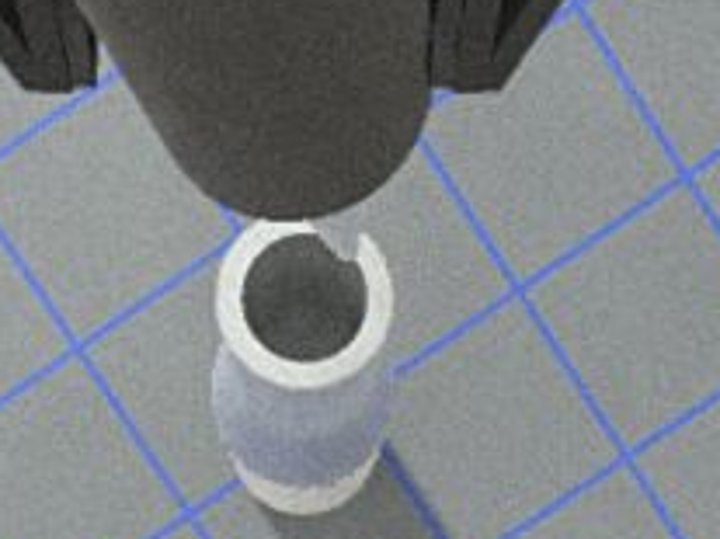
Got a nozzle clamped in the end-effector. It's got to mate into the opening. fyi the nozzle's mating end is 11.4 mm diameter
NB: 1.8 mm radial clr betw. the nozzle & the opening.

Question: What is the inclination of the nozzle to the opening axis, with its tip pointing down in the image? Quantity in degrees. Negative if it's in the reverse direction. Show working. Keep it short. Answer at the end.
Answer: Tip at [348, 249]
50 mm back along its center line: [279, 40]
If it were straight, that would be at [370, 68]
The difference has a component of 30.4 px up in the image
At about 15.79 px/mm, that's 30.4 / 15.79 = 1.9 mm
Its back end leans asin(1.9 / 50) = 2° that way, so its tip points down in the image
Answer: 2
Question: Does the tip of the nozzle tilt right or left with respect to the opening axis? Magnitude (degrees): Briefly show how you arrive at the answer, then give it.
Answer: Tip at [348, 249]
50 mm back along its center line: [279, 40]
If it were straight, that would be at [370, 68]
The difference has a component of 90.9 px left
At about 15.27 px/mm, that's 90.9 / 15.27 = 6.0 mm
Its back end leans asin(6.0 / 50) = 7° that way, so its tip points right
Answer: 7 deg right
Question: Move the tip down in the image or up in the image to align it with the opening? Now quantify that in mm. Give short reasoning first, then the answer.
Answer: Tip at [348, 249], opening at [304, 298]
Gap along the axis ≈ 30.3 mm
Pushed straight in, it lands at [340, 310]
Its miss has a component of 12.2 px down in the image
Scale that way ≈ 8.69 px/mm
Offset = 12.2 / 8.69 = 1.4 mm
Answer: 1.4 mm up
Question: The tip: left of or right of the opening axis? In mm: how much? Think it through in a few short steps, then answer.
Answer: Tip at [348, 249], opening at [304, 298]
Gap along the axis ≈ 30.3 mm
Pushed straight in, it lands at [340, 310]
Its miss has a component of 35.7 px right
Scale that way ≈ 8.51 px/mm
Offset = 35.7 / 8.51 = 4.2 mm
Answer: 4.2 mm right
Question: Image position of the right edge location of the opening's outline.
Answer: [368, 298]
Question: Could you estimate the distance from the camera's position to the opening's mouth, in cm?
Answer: 18.8 cm
